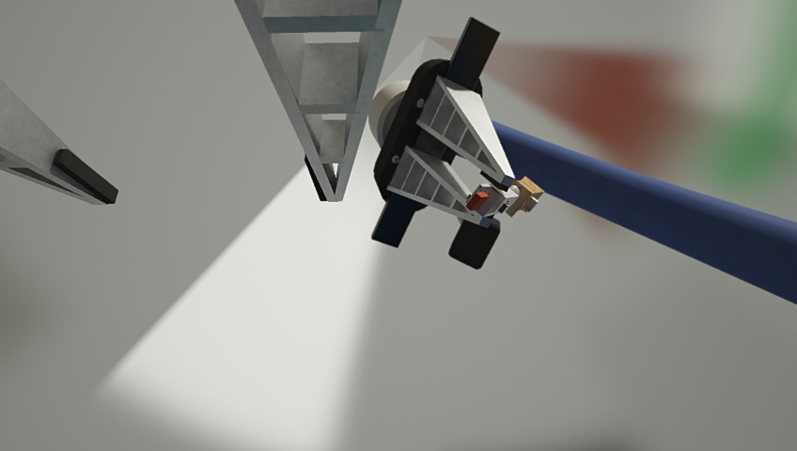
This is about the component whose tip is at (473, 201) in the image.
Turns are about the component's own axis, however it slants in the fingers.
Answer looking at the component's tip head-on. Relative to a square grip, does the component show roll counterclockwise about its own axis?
no

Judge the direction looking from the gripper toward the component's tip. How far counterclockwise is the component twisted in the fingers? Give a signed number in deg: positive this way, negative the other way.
11

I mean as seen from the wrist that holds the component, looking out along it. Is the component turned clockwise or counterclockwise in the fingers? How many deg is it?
11° counterclockwise

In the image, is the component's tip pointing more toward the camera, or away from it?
toward

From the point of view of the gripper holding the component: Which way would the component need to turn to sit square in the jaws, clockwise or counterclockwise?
clockwise
